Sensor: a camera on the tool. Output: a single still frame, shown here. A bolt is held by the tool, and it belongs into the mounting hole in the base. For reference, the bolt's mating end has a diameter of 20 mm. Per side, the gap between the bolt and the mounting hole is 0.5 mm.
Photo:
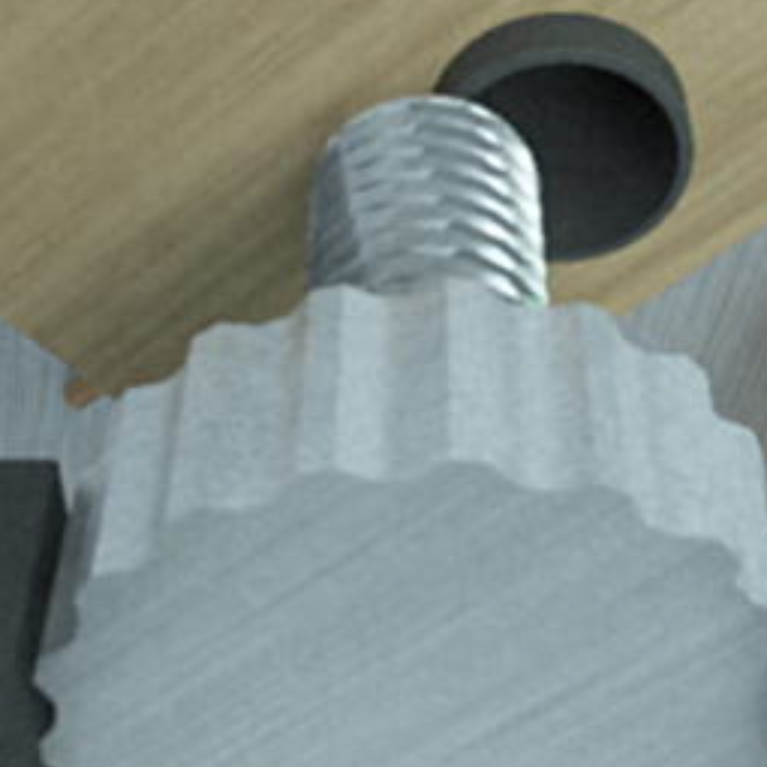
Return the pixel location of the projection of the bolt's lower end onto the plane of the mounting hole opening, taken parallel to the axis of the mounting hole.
(426, 175)
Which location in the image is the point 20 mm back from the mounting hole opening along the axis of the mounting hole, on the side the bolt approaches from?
(575, 312)
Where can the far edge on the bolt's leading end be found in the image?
(432, 262)
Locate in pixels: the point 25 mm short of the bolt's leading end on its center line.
(426, 378)
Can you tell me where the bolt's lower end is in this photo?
(426, 182)
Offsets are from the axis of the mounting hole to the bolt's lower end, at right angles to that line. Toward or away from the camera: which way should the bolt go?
Toward the camera
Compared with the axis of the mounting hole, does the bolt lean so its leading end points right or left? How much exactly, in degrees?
0°
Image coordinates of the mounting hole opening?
(560, 162)
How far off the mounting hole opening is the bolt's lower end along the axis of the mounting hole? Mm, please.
1.0 mm
